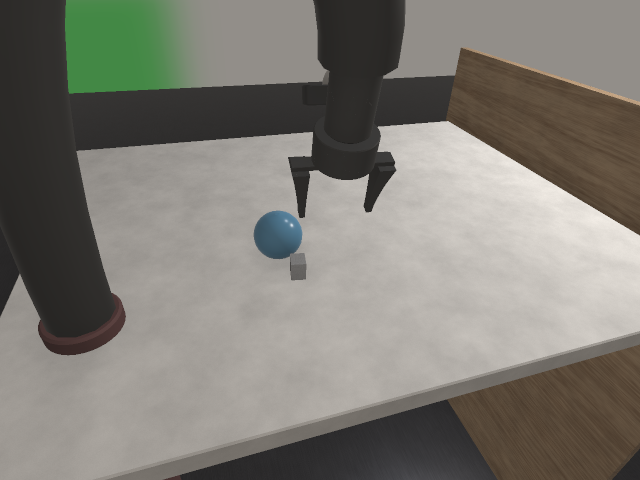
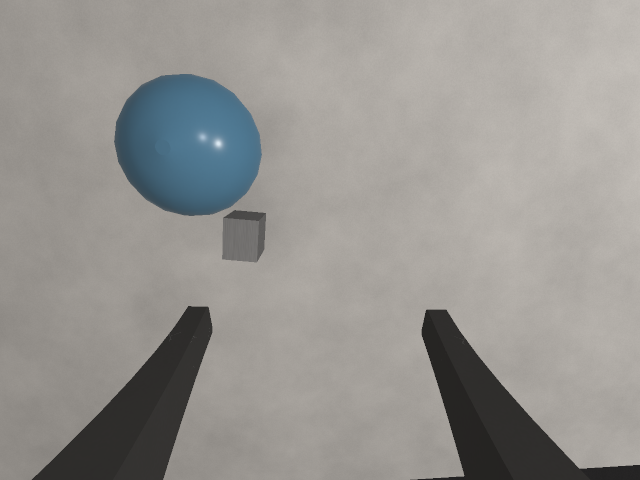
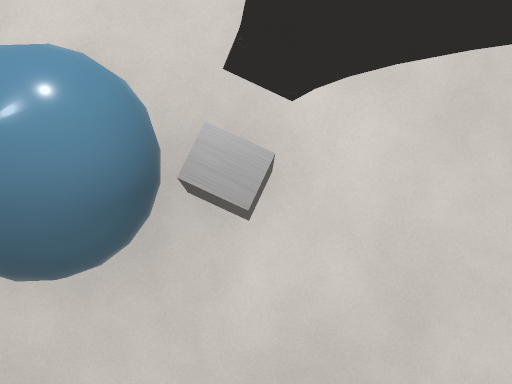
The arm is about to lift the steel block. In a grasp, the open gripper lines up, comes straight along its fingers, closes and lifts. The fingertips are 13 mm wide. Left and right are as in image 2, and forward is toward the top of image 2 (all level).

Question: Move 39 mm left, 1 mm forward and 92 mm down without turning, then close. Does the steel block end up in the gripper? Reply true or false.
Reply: true
